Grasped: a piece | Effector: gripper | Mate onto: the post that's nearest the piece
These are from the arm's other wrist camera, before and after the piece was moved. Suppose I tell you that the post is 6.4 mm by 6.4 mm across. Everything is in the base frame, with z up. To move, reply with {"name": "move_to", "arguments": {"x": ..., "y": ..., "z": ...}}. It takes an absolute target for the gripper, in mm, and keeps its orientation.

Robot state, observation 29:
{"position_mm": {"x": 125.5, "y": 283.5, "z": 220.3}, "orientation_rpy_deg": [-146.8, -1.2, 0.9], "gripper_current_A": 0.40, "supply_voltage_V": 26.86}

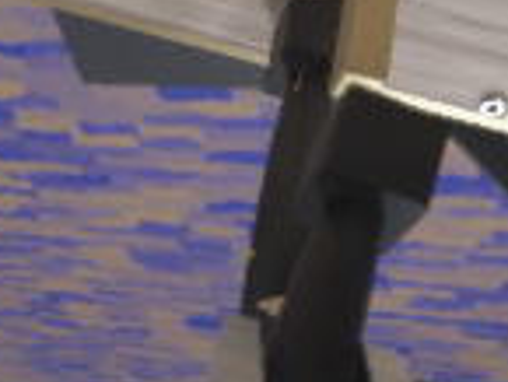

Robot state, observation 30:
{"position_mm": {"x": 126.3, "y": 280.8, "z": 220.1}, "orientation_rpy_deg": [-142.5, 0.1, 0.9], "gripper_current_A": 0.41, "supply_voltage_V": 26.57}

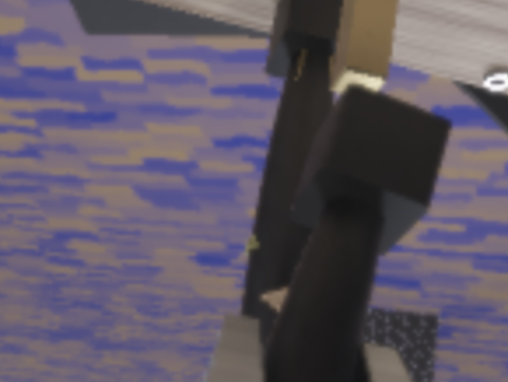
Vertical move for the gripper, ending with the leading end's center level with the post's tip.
{"name": "move_to", "arguments": {"x": 126.3, "y": 280.8, "z": 212.4}}
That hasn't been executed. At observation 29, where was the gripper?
{"x": 125.5, "y": 283.5, "z": 220.3}
